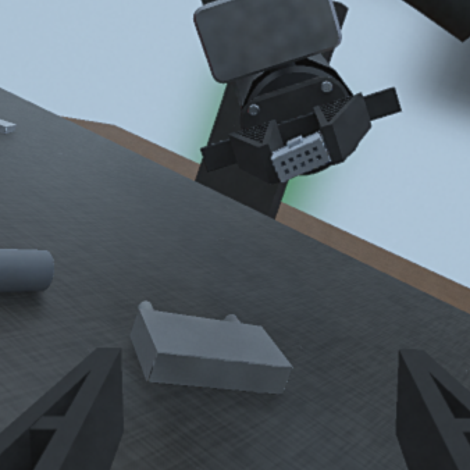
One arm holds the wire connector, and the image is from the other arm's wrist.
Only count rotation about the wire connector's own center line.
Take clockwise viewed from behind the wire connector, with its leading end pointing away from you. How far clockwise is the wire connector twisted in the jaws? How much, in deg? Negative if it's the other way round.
7
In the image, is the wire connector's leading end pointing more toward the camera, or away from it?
toward
